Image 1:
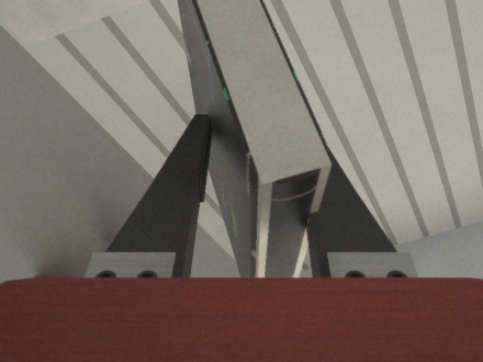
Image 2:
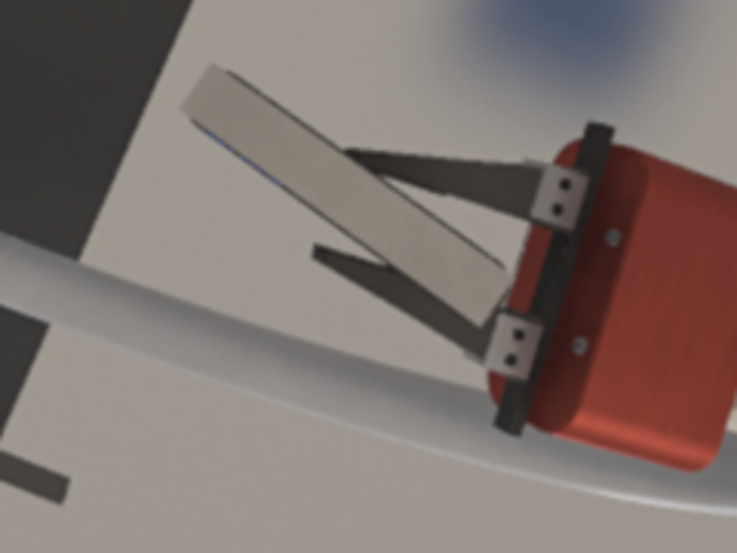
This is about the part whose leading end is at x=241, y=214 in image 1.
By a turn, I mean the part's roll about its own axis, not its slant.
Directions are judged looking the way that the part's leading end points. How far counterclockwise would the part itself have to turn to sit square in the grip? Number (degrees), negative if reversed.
-17

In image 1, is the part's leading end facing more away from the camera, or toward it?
Away
